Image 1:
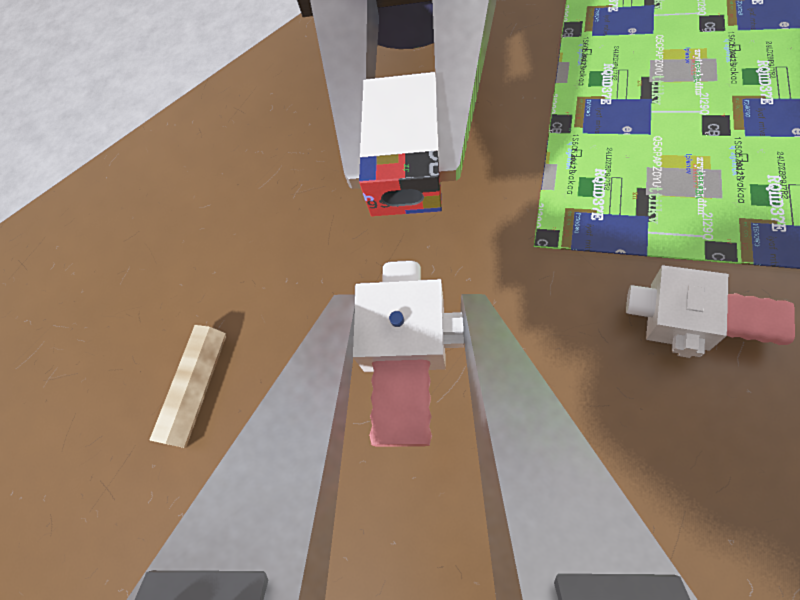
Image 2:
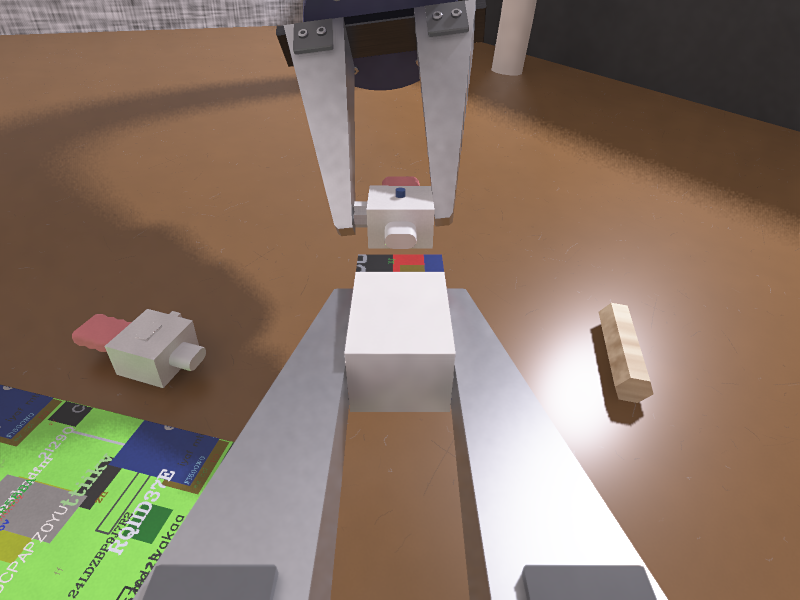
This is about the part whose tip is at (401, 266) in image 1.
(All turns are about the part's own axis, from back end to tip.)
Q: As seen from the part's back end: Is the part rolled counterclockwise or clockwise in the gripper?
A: counterclockwise
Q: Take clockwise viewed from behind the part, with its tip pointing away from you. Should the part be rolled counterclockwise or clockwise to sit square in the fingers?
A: clockwise
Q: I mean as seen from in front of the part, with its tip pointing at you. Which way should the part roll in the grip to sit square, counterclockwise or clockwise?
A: counterclockwise
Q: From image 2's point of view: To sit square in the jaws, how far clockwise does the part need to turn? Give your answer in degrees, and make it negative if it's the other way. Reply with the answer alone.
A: -6.6
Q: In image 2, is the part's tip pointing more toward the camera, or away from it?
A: toward
